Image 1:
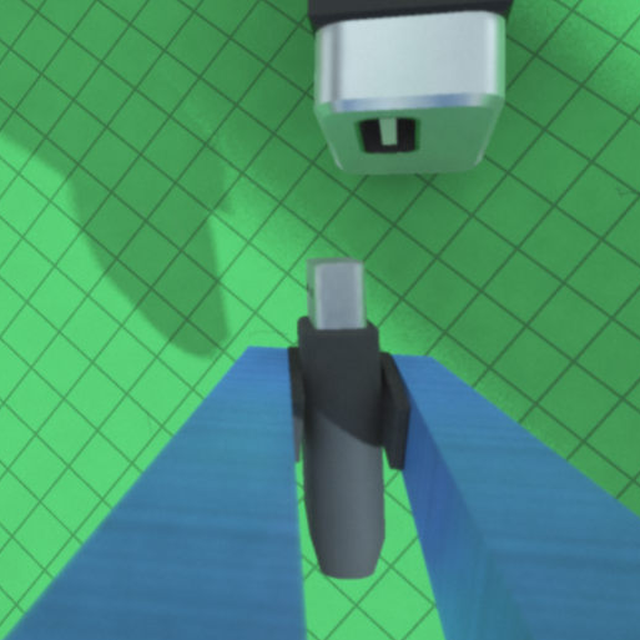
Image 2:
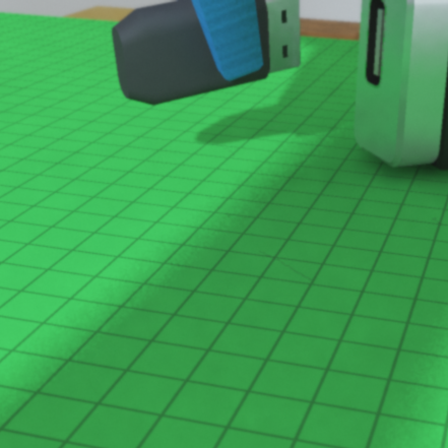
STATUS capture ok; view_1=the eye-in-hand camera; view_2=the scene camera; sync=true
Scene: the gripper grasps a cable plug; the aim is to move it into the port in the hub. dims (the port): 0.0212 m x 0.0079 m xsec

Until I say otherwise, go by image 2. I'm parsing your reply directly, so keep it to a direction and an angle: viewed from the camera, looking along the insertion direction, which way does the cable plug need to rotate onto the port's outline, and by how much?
counterclockwise 10°

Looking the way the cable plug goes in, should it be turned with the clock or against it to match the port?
Against it

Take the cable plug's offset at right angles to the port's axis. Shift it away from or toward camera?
Toward

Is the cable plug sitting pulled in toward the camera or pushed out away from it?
Pushed out away from the camera, 6.8 mm.

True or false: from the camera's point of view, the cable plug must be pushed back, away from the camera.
False

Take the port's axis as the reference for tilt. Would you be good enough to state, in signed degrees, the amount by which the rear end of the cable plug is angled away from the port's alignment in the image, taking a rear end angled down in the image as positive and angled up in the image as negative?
+9°

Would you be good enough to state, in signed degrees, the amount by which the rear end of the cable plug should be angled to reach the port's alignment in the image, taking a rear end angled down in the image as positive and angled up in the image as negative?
-9°

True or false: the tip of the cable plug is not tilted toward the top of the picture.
False

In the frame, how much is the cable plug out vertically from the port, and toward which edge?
5.0 mm, toward the top edge

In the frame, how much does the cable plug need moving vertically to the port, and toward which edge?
5.0 mm, toward the bottom edge
